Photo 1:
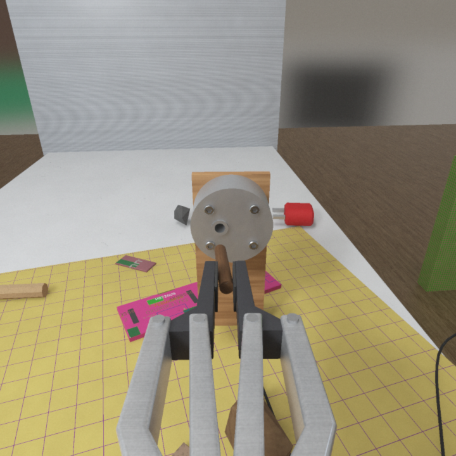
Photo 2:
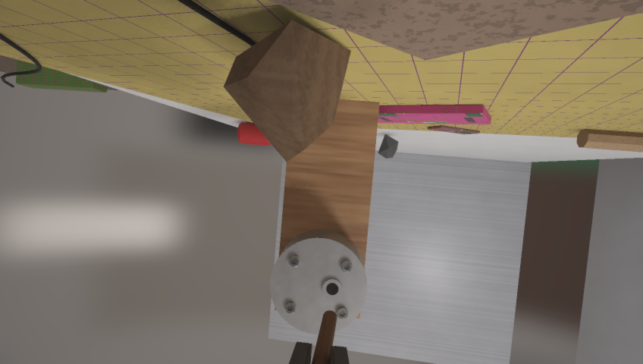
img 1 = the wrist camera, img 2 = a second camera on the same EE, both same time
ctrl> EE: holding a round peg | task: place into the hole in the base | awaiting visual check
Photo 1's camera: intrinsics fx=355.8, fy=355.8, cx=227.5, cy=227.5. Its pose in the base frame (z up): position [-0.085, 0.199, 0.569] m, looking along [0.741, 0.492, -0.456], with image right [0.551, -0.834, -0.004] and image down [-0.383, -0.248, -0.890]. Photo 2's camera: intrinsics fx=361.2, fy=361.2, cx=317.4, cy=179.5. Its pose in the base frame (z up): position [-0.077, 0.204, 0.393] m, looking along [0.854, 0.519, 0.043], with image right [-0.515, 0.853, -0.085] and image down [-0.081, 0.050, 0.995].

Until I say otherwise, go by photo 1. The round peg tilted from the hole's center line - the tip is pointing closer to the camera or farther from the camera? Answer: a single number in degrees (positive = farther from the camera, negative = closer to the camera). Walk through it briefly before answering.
If it were straight, the round peg would be seen about 31° from end-on
It's seen about 23° from end-on
Its rear end leans 31 - 23 = 8° closer to the camera, so its tip points farther from the camera
Answer: 8
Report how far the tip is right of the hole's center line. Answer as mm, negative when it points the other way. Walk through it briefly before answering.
Tip at x=220, y=249, hole at x=219, y=228
Gap along the axis ≈ 32.0 mm
Pushed straight in, it lands at x=220, y=225
Its miss has a component of 0.6 px right
Scale that way ≈ 1.51 px/mm
Offset = 0.6 / 1.51 = 0.4 mm
Answer: 0.4
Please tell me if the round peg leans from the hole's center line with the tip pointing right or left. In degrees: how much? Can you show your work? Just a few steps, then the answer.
Tip at x=220, y=249
30 mm back along its center line: x=224, y=273
If it were straight, that would be at x=219, y=280
The difference has a component of 4.4 px right
At about 1.99 px/mm, that's 4.4 / 1.99 = 2.2 mm
Its rear end leans asin(2.2 / 30) = 4° that way, so its tip points left
Answer: 4° left
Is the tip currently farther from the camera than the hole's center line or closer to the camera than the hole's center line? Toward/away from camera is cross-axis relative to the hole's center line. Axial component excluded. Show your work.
Photo 1: tip at x=220, y=249, hole at x=219, y=228
Photo 2: tip at x=330, y=316, hole at x=332, y=289
Let g be the gap along the axis, d the offset away from photo 1's camera, and s the offset to the right in photo 1
s ≈ 0.4 mm
In photo 1 it looks 12.5 mm out along the axis: 0.46 g + 0.89 d = 12.5
In photo 2 it looks 12.7 mm out along the axis: 0.33 g - 0.94 d - 0.07 s = 12.7
Solving: g = 31.8 mm, d = -2.4 mm
Answer: closer
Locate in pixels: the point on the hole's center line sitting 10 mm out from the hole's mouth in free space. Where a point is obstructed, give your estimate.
x=219, y=235
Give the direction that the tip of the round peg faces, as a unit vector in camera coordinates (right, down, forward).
[-0.09, -0.33, 0.94]
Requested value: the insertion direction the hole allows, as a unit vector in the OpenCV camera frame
[-0.01, -0.46, 0.89]
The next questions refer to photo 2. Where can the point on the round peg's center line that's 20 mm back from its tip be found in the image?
x=324, y=342
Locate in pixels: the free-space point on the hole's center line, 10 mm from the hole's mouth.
x=332, y=295
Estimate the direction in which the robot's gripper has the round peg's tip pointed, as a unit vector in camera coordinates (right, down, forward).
[0.14, -0.16, 0.98]
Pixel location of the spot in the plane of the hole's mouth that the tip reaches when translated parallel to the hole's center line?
x=331, y=293
